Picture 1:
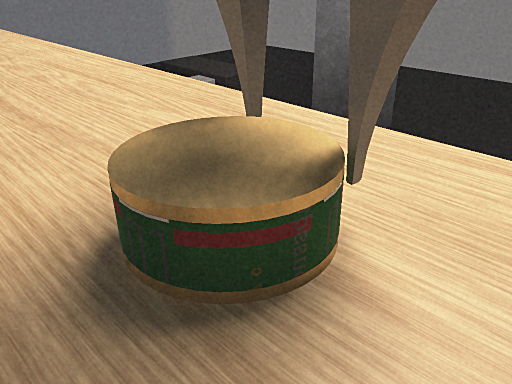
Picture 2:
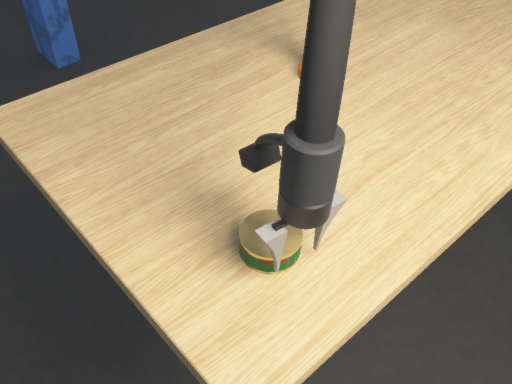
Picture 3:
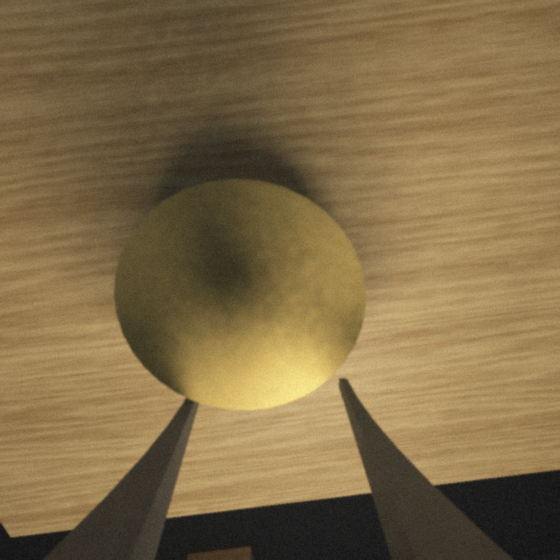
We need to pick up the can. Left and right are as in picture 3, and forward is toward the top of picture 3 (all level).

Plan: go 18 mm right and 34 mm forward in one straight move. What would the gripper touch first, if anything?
The can
